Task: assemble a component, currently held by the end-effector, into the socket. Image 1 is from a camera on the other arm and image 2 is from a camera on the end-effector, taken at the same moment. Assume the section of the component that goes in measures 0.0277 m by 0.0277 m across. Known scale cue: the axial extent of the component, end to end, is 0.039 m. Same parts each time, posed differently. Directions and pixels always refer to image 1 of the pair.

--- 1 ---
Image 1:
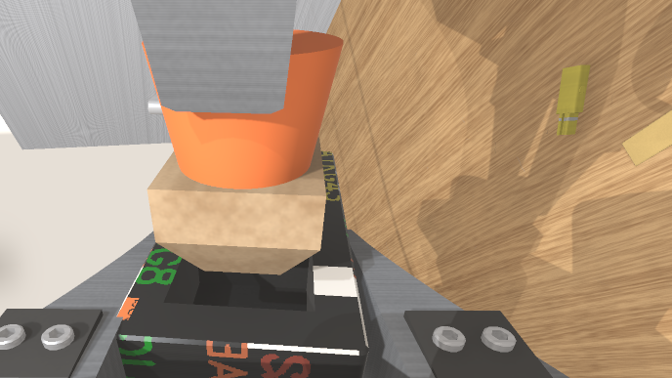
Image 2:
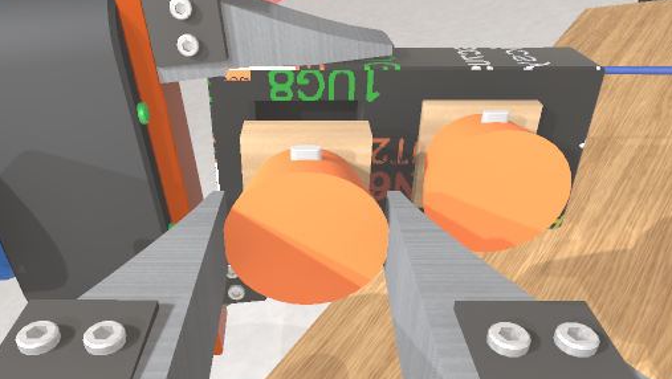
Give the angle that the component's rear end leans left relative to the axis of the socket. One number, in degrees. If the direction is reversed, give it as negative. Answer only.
0.0
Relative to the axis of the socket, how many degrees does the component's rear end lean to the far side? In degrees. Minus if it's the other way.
0.0
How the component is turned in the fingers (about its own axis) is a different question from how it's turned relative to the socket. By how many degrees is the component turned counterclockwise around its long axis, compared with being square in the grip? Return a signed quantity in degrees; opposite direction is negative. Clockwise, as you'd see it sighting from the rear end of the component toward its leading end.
0.0
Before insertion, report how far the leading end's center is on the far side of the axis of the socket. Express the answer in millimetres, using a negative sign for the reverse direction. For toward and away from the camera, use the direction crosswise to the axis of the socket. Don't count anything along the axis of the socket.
0.0

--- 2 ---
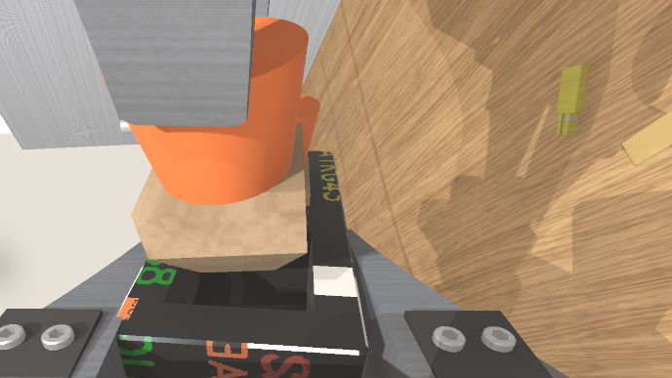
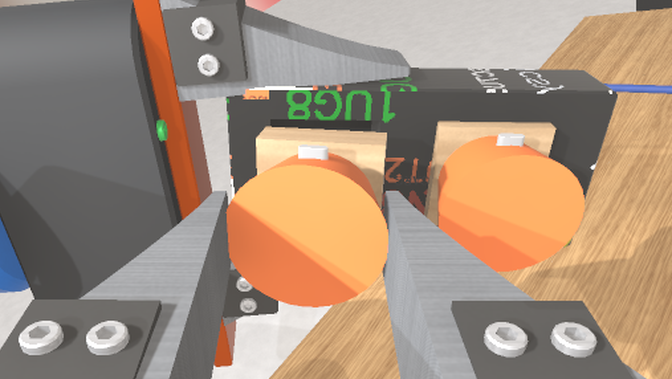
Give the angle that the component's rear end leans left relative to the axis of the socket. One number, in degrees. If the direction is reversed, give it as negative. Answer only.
7.0
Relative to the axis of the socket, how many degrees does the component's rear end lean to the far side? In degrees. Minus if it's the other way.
-8.6
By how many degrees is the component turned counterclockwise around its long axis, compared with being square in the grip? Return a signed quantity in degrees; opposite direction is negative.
-0.5
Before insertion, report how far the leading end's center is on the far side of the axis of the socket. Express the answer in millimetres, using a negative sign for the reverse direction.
2.1

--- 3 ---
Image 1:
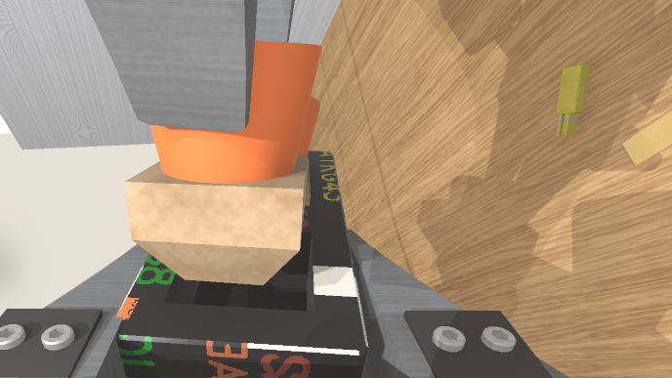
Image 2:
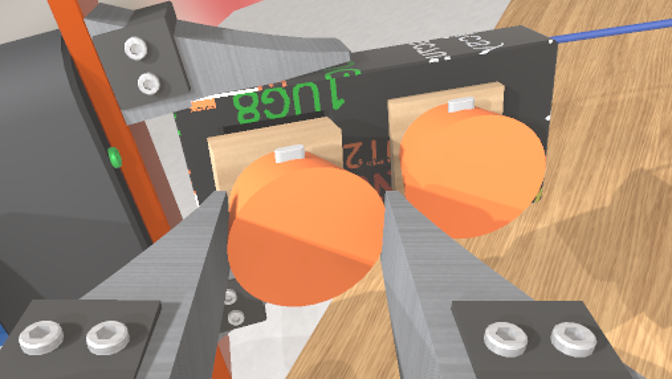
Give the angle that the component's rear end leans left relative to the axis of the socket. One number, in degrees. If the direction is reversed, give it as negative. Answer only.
-0.8
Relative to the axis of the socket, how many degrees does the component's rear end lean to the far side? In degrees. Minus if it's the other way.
9.9
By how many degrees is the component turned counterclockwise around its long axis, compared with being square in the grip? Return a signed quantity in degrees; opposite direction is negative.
4.8
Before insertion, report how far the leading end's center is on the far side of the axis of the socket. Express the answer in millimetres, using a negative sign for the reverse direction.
-3.7

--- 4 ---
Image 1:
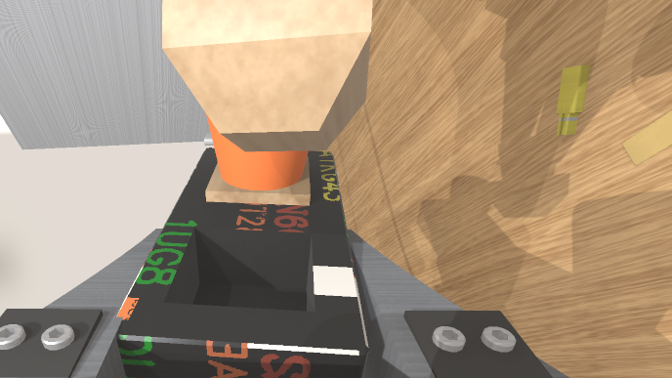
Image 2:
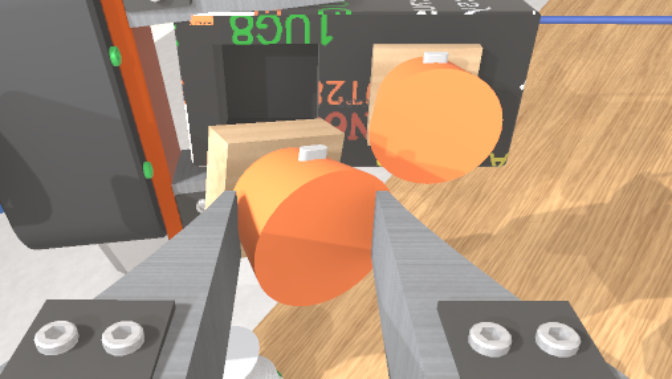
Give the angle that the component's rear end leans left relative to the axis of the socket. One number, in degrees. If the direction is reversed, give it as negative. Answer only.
-1.2
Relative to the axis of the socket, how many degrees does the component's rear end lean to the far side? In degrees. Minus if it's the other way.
30.2
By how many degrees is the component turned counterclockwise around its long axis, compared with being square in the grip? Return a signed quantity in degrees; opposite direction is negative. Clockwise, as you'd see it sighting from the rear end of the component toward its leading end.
-8.7
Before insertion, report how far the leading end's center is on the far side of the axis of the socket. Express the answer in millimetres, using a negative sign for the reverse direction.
-5.0
